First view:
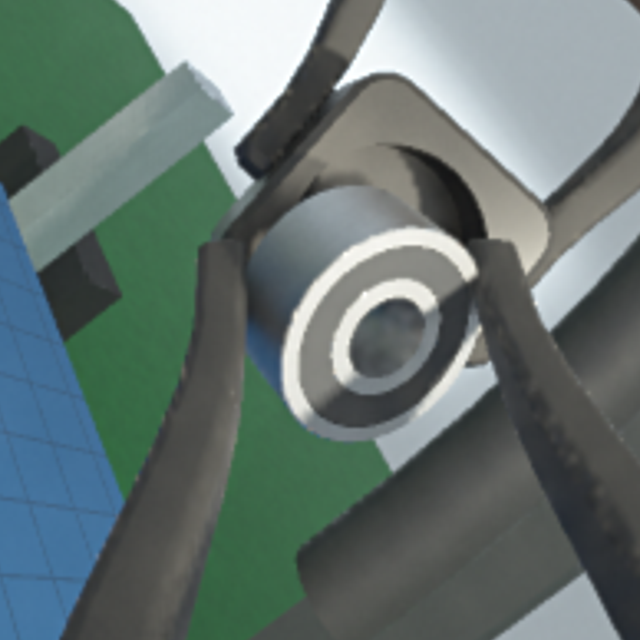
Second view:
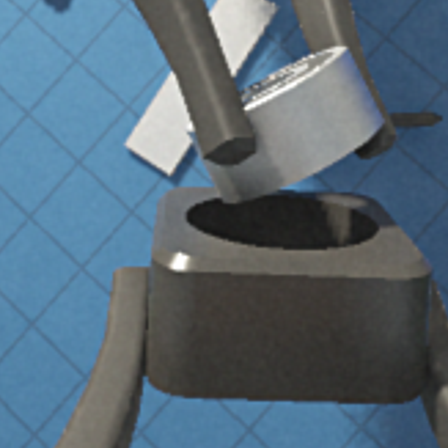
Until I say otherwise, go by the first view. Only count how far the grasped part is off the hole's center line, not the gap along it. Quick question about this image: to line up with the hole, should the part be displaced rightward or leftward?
It should be displaced rightward.

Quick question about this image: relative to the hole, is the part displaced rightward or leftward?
It's displaced leftward.

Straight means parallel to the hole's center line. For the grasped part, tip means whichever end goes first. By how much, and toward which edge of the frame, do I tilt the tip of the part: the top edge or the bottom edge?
22° toward the bottom edge

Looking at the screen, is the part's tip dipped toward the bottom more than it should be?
No

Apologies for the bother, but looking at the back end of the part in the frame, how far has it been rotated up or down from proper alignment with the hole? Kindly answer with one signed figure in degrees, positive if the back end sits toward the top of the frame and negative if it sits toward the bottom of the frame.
-22°

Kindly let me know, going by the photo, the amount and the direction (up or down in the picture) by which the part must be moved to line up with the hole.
Up, 5 mm

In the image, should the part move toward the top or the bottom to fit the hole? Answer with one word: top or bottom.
top

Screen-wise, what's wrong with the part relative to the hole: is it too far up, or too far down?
It's too far down on the screen.

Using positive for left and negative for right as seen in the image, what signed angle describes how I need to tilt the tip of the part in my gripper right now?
-19°

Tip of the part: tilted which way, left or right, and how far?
19° to the left

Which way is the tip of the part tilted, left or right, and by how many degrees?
Left, 19 degrees
